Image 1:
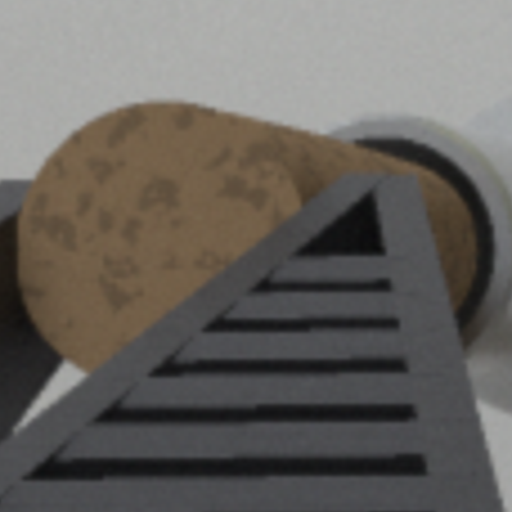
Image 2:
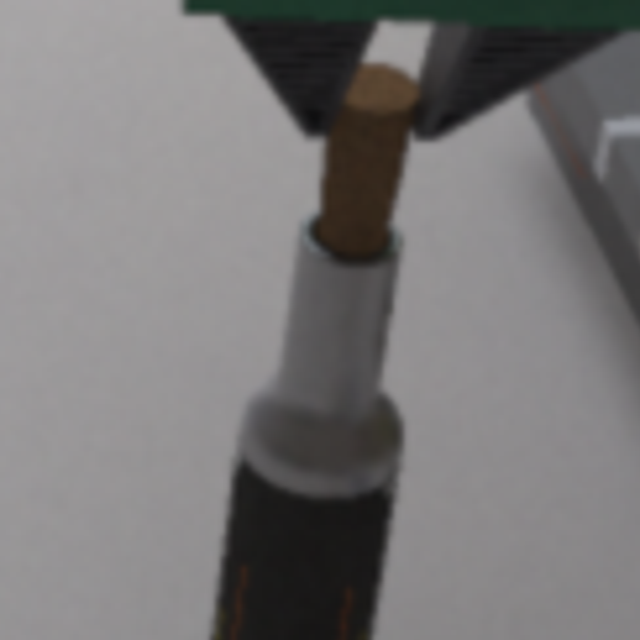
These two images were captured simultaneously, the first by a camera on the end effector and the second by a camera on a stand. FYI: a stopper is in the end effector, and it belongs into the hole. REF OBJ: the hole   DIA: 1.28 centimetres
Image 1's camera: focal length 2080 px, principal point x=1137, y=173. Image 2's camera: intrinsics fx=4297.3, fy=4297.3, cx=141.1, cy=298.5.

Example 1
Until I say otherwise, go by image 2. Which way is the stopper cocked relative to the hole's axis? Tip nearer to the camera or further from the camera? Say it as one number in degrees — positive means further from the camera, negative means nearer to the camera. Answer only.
0
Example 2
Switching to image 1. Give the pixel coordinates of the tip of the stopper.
x=385, y=252
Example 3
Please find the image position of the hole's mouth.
x=381, y=250
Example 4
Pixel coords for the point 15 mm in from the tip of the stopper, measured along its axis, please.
x=270, y=249
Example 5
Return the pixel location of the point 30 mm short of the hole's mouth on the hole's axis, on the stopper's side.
x=108, y=245
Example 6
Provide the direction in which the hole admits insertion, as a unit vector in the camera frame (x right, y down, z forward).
[0.01, 0.04, 1.00]
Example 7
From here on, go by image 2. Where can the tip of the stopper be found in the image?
x=353, y=234
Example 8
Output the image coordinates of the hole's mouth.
x=350, y=234
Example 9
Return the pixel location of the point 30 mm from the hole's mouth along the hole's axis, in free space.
x=376, y=64
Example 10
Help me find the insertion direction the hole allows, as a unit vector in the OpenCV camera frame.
[-0.09, 0.80, 0.60]
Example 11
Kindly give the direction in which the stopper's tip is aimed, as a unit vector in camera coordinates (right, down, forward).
[-0.09, 0.80, 0.60]
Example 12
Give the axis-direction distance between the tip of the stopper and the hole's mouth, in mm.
0
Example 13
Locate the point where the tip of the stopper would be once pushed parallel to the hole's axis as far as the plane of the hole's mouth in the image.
x=352, y=234
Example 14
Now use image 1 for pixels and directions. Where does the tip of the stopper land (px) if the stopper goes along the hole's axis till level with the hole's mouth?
x=386, y=252
